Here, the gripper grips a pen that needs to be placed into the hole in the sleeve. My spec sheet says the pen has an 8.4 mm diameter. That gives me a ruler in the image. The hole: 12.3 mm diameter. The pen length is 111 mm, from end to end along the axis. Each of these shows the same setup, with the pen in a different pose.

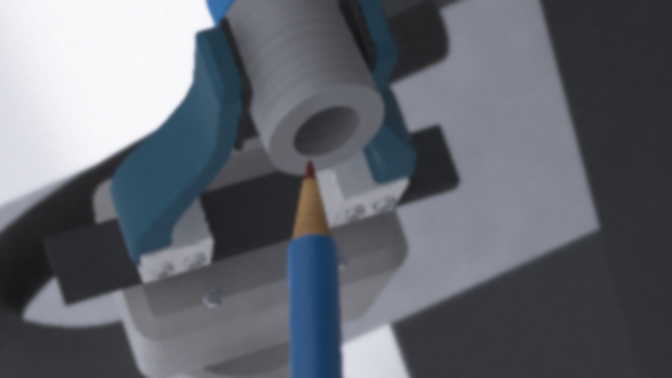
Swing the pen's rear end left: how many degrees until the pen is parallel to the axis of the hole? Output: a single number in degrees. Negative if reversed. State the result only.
-18
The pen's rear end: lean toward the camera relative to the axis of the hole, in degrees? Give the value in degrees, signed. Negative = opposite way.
6
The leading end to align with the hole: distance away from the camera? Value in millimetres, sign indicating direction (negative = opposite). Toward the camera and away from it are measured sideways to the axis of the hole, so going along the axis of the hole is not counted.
1.9
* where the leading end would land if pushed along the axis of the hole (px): (299, 138)

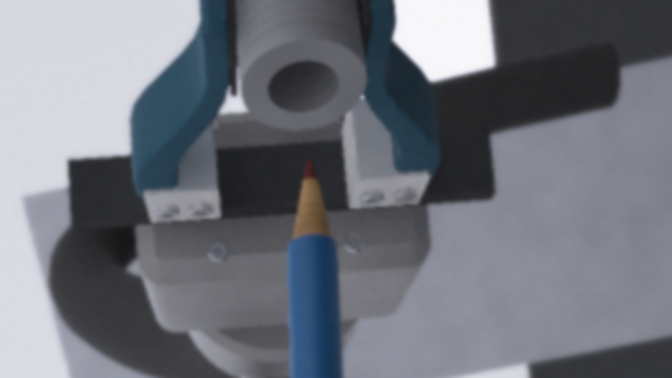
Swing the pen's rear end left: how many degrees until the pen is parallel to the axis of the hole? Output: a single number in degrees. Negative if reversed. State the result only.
-4
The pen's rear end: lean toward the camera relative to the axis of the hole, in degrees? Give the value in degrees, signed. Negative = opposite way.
0
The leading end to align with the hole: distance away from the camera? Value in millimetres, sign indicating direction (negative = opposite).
-4.6
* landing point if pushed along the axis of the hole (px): (303, 106)

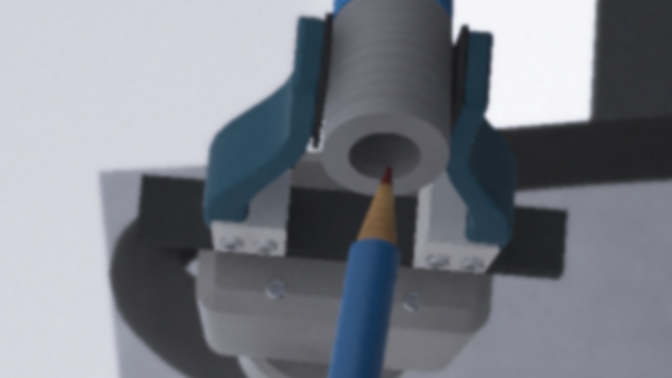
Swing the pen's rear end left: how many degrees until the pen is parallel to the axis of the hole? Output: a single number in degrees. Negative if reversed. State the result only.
-5
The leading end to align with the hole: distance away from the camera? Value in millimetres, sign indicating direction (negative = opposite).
-2.6
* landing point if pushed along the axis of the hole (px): (389, 166)
